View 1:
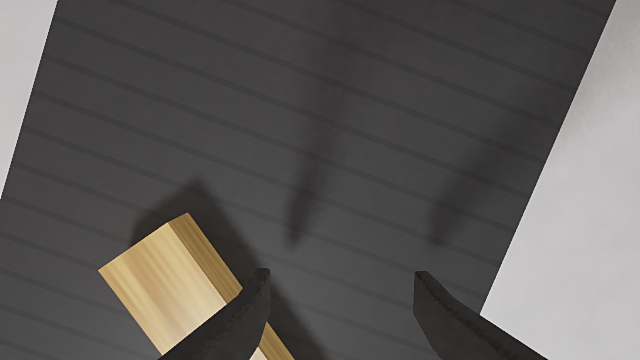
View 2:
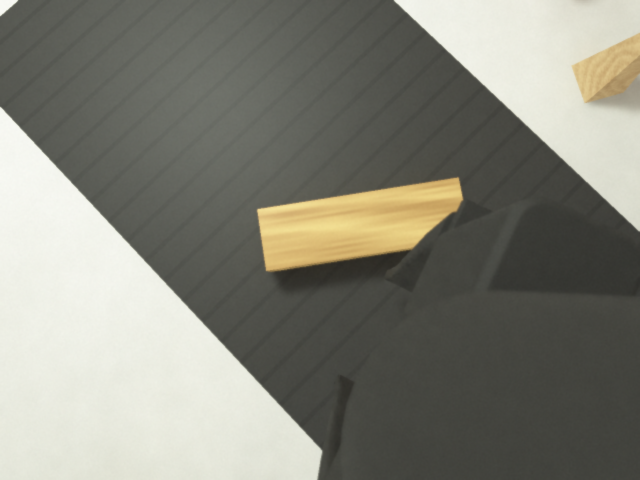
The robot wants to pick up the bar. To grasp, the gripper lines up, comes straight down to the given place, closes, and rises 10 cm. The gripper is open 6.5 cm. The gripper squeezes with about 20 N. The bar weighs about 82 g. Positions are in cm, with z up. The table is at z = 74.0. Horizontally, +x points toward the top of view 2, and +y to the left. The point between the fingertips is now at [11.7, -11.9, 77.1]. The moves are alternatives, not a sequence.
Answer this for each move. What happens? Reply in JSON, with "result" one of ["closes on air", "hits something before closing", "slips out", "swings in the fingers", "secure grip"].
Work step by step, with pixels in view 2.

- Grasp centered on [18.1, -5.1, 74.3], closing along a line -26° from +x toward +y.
Open fingertips: [251, 277] and [293, 194]
Their height above the table: 0.3 cm
Way in: clear.
The fingers overlap it by 2.2 cm from their tips.
They meet a corner or a slope.
That's too steep for friction to hold.
Answer: {"result": "slips out"}

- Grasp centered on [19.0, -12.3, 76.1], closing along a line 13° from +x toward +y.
Open fingertips: [366, 172] and [390, 267]
Their height above the table: 2.1 cm
Way in: clear.
The fingers overlap it by 0.4 cm from their tips.
Width at the pads: 4.1 cm
Once gripped, the pads press on it head-on.
Weight: about 82 g
Center of mass: [361, 226], 1.1 cm horizontally from the middle of where it's gripped
The pads can hold that.
Answer: {"result": "secure grip"}

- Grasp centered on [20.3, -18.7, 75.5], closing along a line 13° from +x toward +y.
Open fingertips: [460, 155] and [485, 248]
Their height above the table: 1.5 cm
Way in: clear.
The fingers overlap it by 1.0 cm from their tips.
They meet a corner or a slope.
That's too steep for friction to hold.
Answer: {"result": "slips out"}

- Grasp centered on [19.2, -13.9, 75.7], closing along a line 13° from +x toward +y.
Open fingertips: [390, 170] and [414, 263]
Their height above the table: 1.7 cm
Way in: clear.
The fingers overlap it by 0.9 cm from their tips.
Width at the pads: 4.0 cm
Once gripped, the pads press on it head-on.
Weight: about 82 g
Center of mass: [361, 226], 2.8 cm horizontally from the middle of where it's gripped
The pads can hold that.
Answer: {"result": "secure grip"}

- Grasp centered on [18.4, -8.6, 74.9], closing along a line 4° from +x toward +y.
Open fingertips: [318, 184] and [325, 277]
Their height above the table: 0.9 cm
Way in: clear.
The fingers overlap it by 1.7 cm from their tips.
Width at the pads: 4.1 cm
Once gripped, the pads press on it head-on.
Weight: about 82 g
Center of mass: [361, 226], 2.7 cm horizontally from the middle of where it's gripped
The pads can hold that.
Answer: {"result": "secure grip"}
